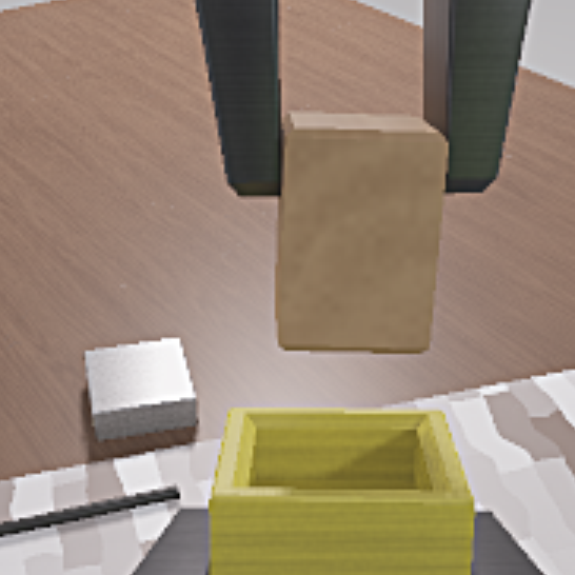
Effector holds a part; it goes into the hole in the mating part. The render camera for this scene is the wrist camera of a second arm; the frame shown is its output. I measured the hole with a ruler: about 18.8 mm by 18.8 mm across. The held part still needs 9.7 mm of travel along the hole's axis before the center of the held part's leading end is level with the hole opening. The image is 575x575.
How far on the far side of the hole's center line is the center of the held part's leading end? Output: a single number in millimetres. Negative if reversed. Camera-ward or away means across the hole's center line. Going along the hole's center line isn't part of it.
11.6
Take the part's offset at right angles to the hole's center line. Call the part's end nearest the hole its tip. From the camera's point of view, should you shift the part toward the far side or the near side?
The near side
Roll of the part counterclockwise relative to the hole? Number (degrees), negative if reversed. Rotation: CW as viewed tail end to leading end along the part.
3.2
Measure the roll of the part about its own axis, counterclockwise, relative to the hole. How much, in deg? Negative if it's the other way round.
3.2
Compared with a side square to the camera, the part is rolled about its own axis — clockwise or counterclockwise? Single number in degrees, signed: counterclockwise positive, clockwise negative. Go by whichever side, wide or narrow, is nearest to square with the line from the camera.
6.1
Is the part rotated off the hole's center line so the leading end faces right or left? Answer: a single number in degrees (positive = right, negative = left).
-2.1
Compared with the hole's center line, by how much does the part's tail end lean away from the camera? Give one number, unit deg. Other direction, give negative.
-1.6
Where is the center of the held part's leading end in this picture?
(346, 332)
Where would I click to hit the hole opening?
(338, 447)
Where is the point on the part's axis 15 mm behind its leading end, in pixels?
(354, 202)
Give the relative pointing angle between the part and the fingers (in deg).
8.7
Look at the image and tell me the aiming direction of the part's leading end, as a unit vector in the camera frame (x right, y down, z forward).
[-0.04, 0.93, 0.36]
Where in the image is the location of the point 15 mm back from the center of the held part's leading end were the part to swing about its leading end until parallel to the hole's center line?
(349, 201)
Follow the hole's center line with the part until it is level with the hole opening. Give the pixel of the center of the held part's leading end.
(344, 410)
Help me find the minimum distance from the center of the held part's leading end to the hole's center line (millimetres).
11.6
